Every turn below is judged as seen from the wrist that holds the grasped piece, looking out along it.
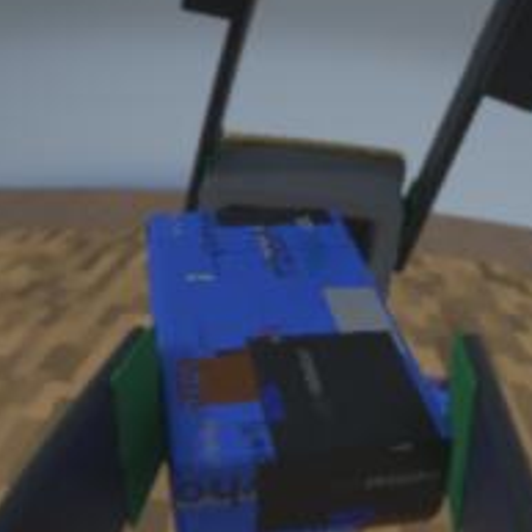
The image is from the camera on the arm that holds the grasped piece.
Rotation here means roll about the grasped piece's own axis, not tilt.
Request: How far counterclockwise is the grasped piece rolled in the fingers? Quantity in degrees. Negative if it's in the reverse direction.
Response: -5
